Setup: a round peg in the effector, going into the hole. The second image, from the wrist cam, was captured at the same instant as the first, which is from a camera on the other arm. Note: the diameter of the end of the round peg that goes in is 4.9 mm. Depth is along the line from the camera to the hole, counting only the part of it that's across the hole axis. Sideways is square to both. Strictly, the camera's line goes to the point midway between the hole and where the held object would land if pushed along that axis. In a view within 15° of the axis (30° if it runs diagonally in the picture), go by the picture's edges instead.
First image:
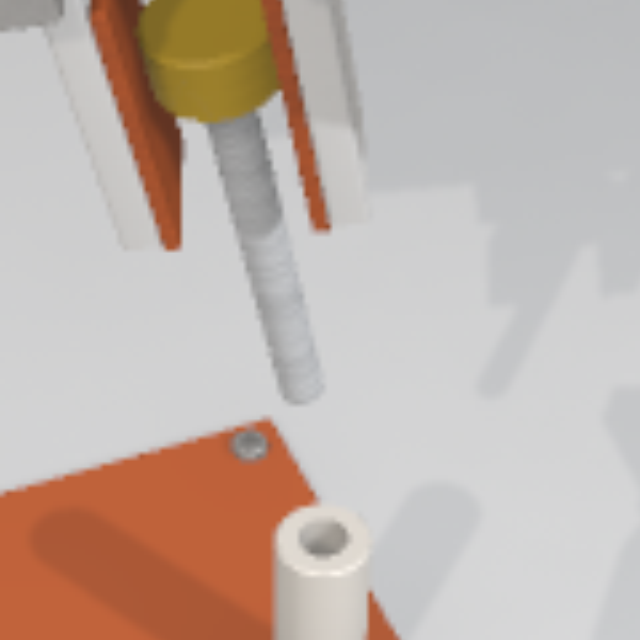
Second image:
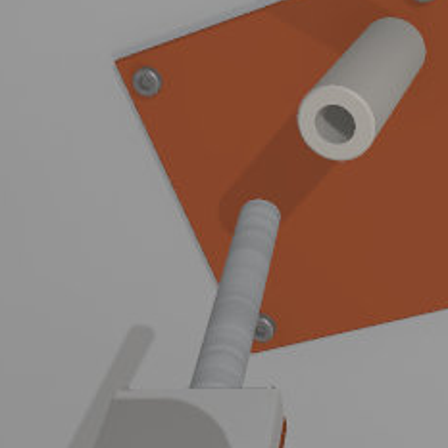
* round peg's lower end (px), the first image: (302, 387)
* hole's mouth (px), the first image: (323, 537)
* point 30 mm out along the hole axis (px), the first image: (328, 347)
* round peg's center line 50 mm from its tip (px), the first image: (218, 63)
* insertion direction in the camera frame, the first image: [0.00, 0.75, 0.66]
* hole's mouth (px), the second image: (335, 124)
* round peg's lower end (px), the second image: (260, 216)
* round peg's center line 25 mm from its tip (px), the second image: (218, 379)
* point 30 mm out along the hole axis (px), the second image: (252, 231)
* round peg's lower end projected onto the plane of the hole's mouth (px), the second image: (318, 140)
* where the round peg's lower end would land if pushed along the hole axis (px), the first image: (300, 522)

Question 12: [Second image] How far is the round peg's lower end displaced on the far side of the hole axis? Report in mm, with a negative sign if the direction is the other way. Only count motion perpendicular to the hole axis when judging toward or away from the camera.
3.7

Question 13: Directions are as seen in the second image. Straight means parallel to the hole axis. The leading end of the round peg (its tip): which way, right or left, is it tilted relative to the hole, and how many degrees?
Left, 15°

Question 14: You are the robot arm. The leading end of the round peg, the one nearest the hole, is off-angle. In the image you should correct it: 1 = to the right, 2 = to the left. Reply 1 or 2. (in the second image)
1

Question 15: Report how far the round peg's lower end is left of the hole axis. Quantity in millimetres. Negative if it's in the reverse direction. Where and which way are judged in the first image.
2.8

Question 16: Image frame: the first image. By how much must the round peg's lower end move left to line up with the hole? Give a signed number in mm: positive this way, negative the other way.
-2.8
